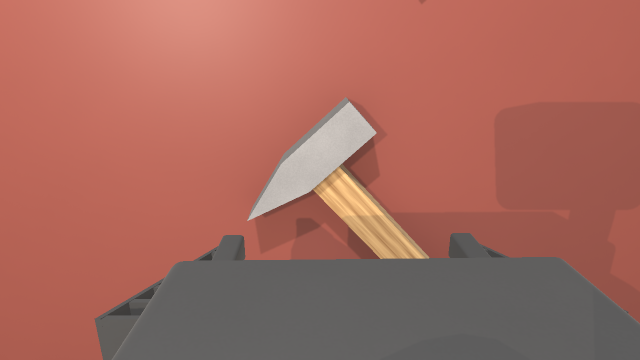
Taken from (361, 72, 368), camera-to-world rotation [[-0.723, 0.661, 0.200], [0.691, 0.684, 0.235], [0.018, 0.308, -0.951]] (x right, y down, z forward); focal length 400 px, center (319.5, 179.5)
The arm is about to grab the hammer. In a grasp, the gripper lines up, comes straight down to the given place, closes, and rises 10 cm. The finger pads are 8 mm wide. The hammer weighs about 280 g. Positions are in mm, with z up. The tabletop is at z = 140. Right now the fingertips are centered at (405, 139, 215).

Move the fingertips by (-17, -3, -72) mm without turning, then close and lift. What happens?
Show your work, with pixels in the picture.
Open fingertips: (280, 167) and (428, 166)
Their height above the table: 3 mm
Way in: a finger hits the hammer at (276, 185).
Answer: A finger hits the hammer on the way in.

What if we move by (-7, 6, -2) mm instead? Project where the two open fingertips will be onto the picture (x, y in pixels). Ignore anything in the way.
(267, 243) and (468, 241)

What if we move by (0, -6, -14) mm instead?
(239, 223) and (430, 221)

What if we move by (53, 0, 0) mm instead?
(163, 321) and (356, 318)

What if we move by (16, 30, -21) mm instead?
(273, 285) and (446, 283)
